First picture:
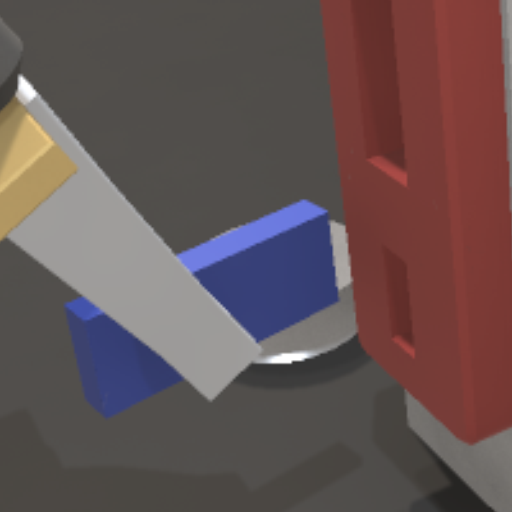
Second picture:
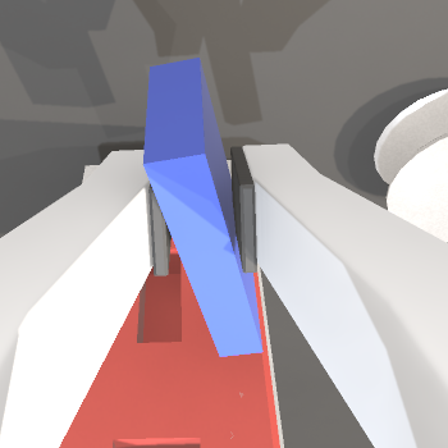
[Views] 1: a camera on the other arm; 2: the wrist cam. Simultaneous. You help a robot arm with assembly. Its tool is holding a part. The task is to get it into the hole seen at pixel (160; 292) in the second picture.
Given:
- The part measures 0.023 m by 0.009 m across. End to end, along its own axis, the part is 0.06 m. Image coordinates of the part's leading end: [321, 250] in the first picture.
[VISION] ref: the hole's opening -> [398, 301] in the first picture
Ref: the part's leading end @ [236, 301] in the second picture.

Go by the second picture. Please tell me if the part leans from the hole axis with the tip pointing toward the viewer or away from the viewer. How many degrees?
1° toward
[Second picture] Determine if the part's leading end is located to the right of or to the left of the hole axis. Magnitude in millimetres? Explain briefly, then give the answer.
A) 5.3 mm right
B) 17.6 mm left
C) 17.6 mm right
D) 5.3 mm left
Tip at [236, 301], hole at [160, 292]
Gap along the axis ≈ 9.0 mm
Pushed straight in, it lands at [236, 322]
Its miss has a component of 73.6 px to the right
Scale that way ≈ 4.17 px/mm
Offset = 73.6 / 4.17 = 17.6 mm
Answer: C
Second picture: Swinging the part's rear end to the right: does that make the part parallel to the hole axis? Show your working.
Tip at [236, 301]
50 mm back along its center line: [187, 147]
If it were straight, that would be at [239, 143]
The difference has a component of 52.3 px to the left
At about 6.0 px/mm, that's 52.3 / 6.0 = 8.7 mm
Its rear end leans asin(8.7 / 50) = 10° that way, so its tip points to the right
Answer: yes
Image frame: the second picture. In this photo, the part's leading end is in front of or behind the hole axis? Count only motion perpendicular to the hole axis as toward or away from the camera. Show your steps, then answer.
The second picture: tip at [236, 301], hole at [160, 292]
The first picture: tip at [321, 250], hole at [398, 301]
Let g be the gap along the axis, d the offset away from the second picture's camera, and s the offset to the right in the second picture
s ≈ 17.6 mm
In the second picture it looks -4.7 mm out along the axis: 0.51 g + 0.86 d - 0.11 s = -4.7
In the first picture it looks 12.3 mm out along the axis: 0.92 g + 0.21 d + 0.33 s = 12.3
Solving: g = 9.0 mm, d = -8.6 mm
Answer: in front
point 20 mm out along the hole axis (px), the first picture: [317, 332]
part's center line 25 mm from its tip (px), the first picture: [229, 294]
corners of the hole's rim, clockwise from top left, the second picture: [142, 250], [181, 248], [181, 341], [136, 343]
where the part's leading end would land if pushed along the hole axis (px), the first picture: [356, 238]
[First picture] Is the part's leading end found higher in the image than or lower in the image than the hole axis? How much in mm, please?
16.4 mm higher
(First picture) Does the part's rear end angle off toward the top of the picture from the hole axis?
no
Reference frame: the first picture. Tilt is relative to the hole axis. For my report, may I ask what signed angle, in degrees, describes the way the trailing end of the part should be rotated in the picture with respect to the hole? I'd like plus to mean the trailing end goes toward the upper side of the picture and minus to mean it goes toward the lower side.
+6°
